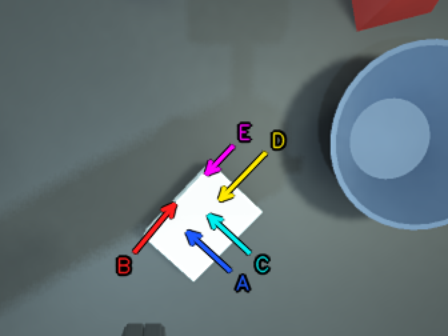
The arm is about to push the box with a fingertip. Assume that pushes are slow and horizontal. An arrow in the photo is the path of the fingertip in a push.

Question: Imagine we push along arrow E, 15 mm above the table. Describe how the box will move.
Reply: It slides, and turns counterclockwise by about 15° (seen from above).
